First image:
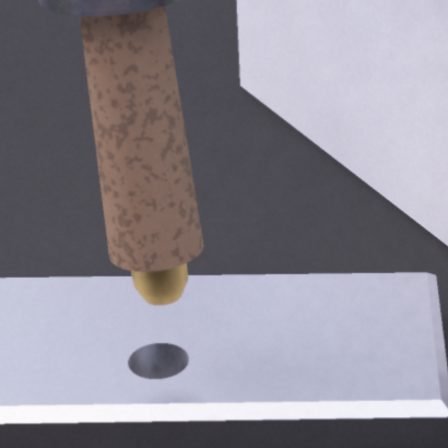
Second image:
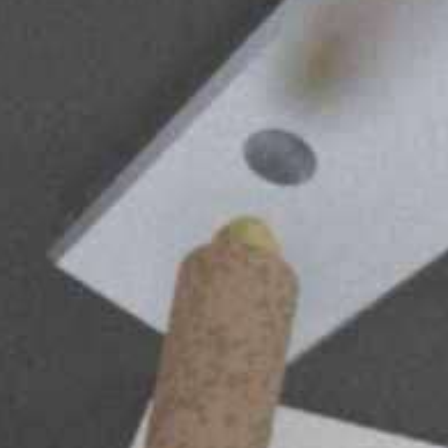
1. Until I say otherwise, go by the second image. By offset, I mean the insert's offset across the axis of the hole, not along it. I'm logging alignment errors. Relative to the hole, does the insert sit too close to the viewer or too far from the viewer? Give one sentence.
It sits too far from the viewer.

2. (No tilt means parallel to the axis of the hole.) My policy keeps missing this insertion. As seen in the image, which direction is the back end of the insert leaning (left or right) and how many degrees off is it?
Right, 7 degrees
